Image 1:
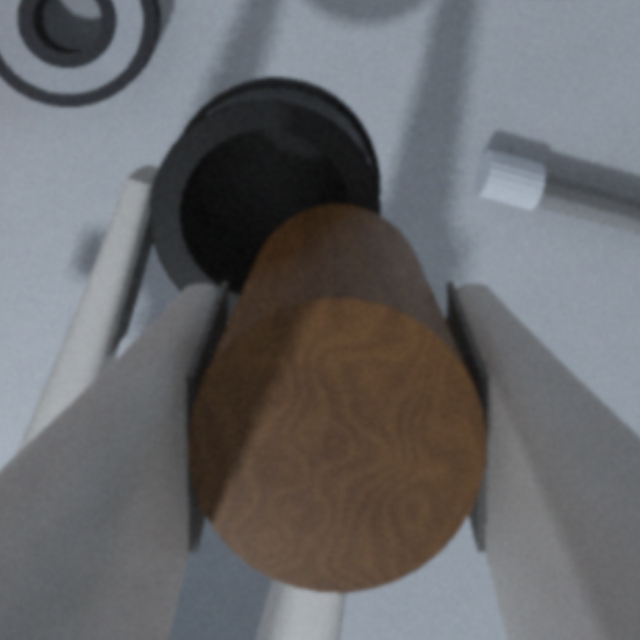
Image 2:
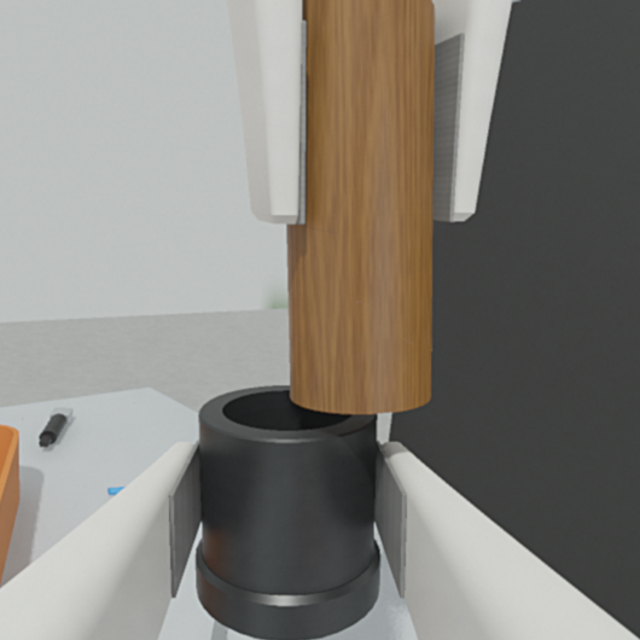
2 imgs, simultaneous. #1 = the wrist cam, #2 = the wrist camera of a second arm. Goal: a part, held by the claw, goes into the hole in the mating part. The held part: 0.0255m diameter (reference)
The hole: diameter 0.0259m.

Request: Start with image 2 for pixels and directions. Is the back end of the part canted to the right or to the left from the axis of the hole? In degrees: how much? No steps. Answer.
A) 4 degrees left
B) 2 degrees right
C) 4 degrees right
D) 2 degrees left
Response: D
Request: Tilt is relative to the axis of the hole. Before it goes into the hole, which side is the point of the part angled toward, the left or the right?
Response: It's angled toward the right.
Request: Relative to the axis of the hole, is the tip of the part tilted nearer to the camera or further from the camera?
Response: nearer
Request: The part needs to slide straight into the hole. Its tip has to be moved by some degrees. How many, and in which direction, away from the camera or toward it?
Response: 3 degrees, away from the camera.
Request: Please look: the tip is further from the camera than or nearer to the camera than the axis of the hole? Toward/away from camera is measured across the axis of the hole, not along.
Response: nearer
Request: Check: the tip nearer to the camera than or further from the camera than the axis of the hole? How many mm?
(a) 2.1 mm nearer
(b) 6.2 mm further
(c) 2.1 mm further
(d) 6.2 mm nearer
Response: d
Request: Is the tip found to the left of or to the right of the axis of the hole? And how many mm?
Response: right, 13.6 mm
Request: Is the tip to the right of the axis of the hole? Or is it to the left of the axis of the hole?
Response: right
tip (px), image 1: (337,290)
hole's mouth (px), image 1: (265,215)
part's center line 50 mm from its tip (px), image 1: (337,393)
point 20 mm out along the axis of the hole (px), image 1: (256,243)
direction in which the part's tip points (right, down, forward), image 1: [-0.01, -0.03, 1.00]
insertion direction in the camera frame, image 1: [-0.02, -0.08, 1.00]
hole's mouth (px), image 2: (287,408)
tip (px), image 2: (359,395)
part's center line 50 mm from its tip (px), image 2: (357,111)
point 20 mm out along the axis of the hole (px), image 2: (287,307)
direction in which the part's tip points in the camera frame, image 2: [0.03, 0.99, 0.16]
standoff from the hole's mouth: 4.8 mm
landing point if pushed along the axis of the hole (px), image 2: (359,420)
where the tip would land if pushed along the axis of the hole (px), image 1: (337,282)
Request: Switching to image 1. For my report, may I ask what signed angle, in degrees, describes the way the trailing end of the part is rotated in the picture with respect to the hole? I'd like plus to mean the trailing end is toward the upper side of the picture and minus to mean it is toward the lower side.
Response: +3°
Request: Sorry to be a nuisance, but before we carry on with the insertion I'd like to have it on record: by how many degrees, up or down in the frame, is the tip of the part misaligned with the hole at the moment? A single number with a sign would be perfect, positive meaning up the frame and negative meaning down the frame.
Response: -3°
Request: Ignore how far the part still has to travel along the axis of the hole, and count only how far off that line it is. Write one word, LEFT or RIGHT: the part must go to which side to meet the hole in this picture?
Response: LEFT
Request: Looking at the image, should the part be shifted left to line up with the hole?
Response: Yes
